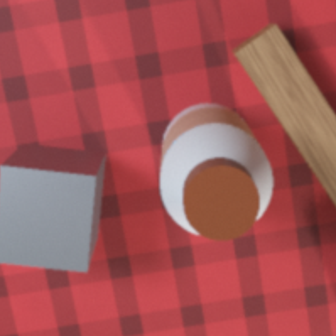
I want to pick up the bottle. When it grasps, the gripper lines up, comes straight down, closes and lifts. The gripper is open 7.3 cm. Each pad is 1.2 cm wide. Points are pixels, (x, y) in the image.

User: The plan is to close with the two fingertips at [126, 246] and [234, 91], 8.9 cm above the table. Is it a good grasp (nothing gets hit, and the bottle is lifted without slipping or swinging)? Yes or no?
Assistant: No
